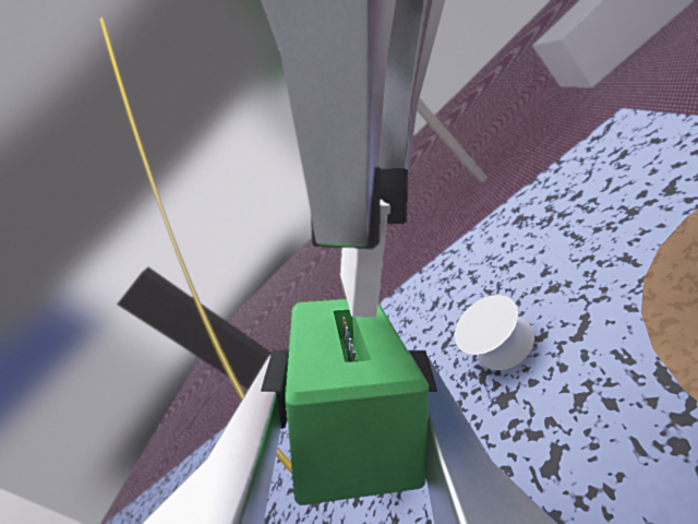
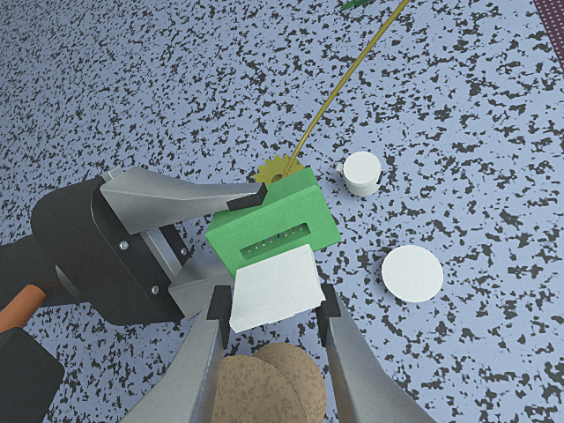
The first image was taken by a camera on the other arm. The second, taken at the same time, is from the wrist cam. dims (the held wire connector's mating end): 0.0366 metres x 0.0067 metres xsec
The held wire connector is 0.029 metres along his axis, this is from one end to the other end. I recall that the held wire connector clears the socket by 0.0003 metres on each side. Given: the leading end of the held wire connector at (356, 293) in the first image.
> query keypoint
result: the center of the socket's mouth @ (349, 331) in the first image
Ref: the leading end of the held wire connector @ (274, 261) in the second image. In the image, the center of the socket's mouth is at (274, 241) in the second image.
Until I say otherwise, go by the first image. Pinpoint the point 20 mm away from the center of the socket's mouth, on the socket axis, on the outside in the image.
(347, 271)

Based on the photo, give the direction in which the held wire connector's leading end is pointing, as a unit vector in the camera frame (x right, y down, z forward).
[-0.07, 0.97, 0.25]

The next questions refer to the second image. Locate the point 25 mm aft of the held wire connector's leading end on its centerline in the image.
(276, 304)

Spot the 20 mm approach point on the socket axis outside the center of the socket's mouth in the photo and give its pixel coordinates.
(274, 265)

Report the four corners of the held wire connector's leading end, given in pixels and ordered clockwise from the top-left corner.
(236, 269), (308, 243), (313, 253), (242, 279)

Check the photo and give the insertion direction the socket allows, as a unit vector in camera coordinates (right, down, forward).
[-0.03, -0.43, 0.90]

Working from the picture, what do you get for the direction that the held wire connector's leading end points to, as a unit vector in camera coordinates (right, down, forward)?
[-0.05, -0.52, 0.86]

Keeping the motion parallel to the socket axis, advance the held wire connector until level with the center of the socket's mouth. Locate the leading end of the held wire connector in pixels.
(274, 246)

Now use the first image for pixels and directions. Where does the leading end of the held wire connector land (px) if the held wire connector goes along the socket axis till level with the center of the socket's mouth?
(357, 332)

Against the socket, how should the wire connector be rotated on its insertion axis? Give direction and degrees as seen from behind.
Anticlockwise 2°

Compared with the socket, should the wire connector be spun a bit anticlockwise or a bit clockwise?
anticlockwise

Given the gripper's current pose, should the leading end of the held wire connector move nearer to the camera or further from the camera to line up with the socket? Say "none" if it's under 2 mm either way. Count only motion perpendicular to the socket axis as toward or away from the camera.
none

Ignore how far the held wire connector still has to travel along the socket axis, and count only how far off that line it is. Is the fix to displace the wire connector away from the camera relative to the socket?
Yes

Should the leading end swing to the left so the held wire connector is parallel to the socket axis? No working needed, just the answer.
no

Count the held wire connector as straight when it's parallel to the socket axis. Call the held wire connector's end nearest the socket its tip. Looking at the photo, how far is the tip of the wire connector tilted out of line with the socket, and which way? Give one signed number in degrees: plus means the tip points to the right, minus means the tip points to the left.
-6°

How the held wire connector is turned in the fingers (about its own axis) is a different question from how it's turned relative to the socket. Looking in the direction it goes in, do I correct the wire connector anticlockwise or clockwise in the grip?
clockwise

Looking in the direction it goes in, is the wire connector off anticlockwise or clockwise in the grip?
anticlockwise

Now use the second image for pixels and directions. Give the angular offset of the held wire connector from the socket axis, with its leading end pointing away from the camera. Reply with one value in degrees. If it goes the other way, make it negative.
-6
